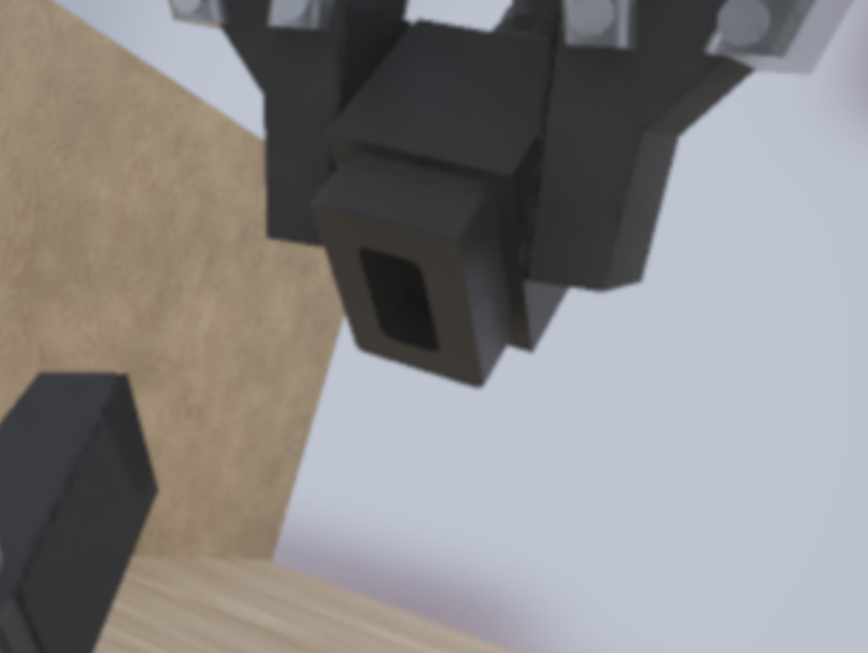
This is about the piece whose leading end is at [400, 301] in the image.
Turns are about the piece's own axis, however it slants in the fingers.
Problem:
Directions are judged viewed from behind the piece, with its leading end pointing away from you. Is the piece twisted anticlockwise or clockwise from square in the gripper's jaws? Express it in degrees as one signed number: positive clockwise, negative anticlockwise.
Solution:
-5
